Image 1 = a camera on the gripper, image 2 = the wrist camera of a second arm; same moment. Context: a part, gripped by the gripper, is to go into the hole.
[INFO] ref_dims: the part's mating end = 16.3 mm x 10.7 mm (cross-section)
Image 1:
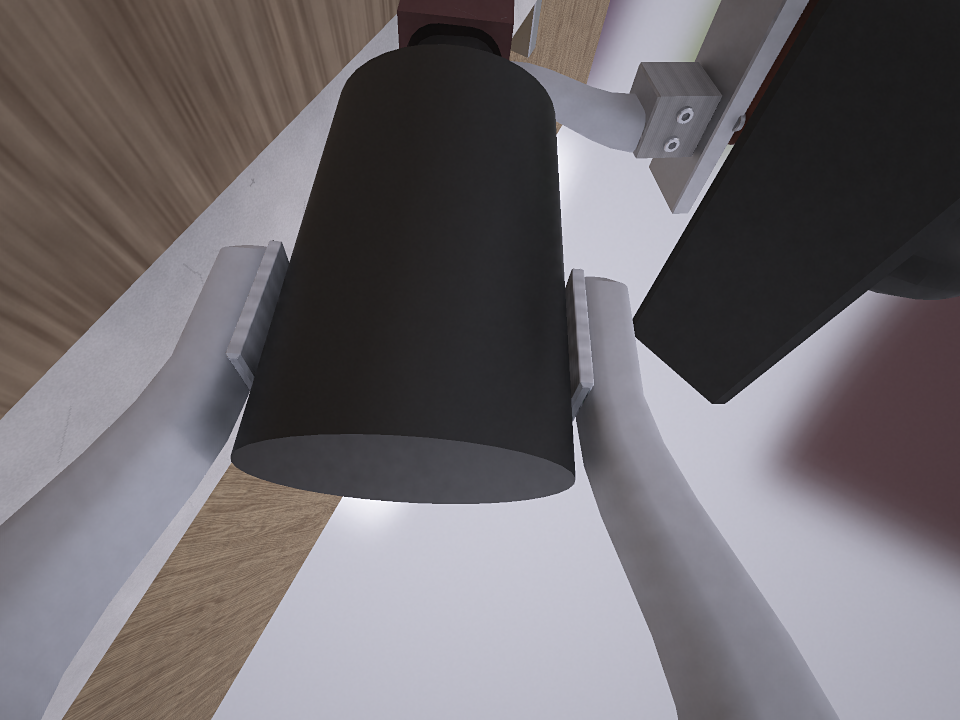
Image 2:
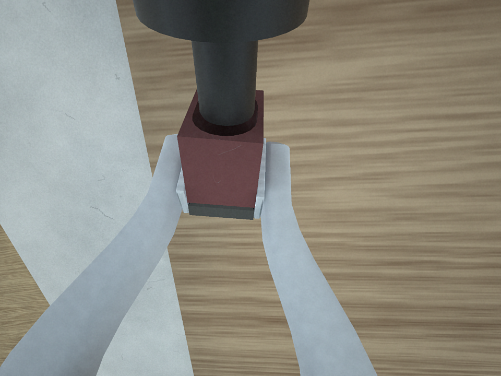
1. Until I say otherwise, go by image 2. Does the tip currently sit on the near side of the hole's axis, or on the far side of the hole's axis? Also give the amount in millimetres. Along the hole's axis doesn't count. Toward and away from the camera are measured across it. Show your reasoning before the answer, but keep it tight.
Image 2: tip at [227, 104], hole at [226, 110]
Image 1: tip at [454, 64], hole at [454, 61]
Let g be the gap along the axis, d the offset away from image 2's camera, and s the offset to the right in image 2
s ≈ 0.3 mm
In image 2 it looks 1.1 mm out along the axis: 0.87 g + 0.49 d = 1.1
In image 1 it looks 0.1 mm across the axis (right is positive): -0.98 d - 0.2 s = 0.1
Solving: g = 1.4 mm, d = -0.2 mm
Answer: near side, 0.2 mm
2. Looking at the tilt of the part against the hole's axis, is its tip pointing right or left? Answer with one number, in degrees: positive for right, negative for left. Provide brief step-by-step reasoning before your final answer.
Tip at [227, 104]
10 mm back along its center line: [226, 52]
If it were straight, that would be at [228, 52]
The difference has a component of 2.1 px left
At about 5.7 px/mm, that's 2.1 / 5.7 = 0.4 mm
Its rear end leans asin(0.4 / 10) = 2° that way, so its tip points right
Answer: 2
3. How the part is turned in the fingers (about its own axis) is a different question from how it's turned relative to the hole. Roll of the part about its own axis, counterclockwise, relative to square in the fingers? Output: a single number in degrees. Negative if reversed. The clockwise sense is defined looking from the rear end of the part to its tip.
3
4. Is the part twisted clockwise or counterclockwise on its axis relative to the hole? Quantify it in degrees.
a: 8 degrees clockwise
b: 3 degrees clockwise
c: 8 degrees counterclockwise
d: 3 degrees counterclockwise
d
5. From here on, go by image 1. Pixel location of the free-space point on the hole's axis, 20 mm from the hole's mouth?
[445, 123]
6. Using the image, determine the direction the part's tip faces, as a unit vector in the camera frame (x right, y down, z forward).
[0.04, -0.87, 0.49]
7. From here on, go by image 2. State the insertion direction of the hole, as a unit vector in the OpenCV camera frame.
[-0.07, 0.69, 0.72]
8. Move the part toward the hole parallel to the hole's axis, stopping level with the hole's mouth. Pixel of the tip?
[227, 110]
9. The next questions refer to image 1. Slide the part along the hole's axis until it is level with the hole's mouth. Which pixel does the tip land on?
[454, 60]
